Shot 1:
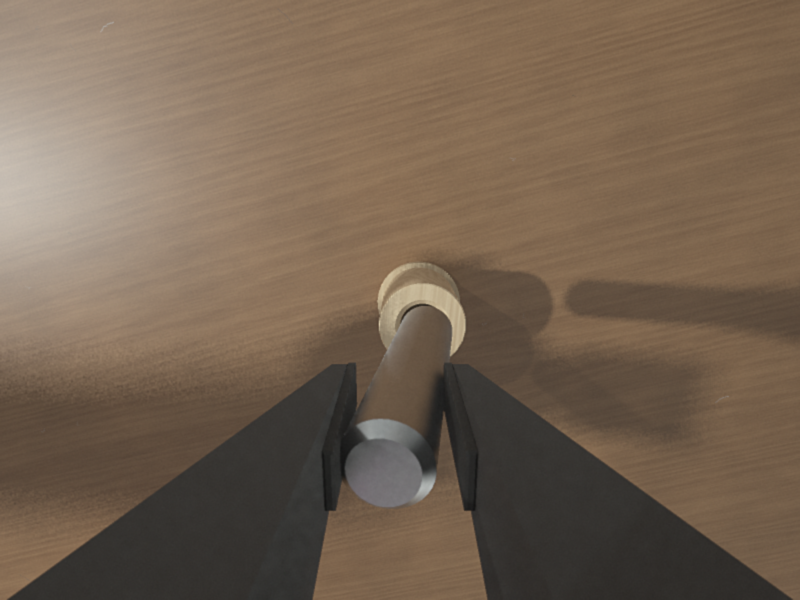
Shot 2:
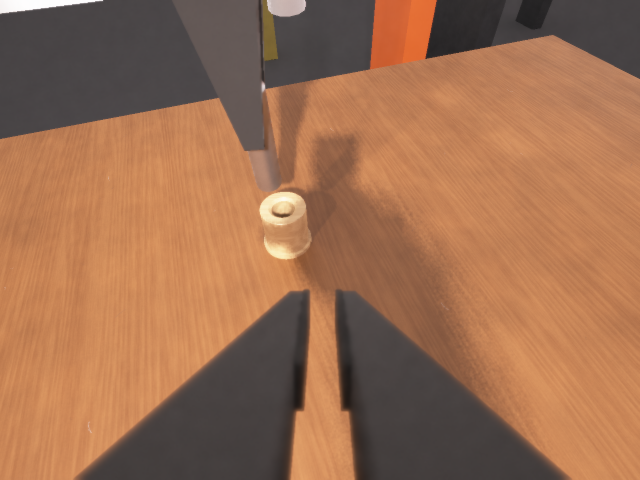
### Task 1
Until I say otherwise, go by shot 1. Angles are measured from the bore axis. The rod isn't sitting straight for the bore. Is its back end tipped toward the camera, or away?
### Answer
Toward
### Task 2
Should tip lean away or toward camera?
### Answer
toward
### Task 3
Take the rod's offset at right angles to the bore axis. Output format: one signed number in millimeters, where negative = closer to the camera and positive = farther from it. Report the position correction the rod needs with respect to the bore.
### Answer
5.8
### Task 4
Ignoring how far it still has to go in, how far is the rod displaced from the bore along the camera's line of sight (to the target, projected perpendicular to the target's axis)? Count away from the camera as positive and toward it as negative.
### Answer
-5.8 mm
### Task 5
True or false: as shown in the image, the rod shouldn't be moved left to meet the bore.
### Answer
False
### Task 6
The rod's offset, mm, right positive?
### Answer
1.3 mm
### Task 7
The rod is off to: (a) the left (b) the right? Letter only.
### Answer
b
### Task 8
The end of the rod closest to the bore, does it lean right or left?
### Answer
It leans right.
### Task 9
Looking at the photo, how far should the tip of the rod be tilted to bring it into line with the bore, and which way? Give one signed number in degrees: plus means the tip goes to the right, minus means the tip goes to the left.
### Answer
-9°
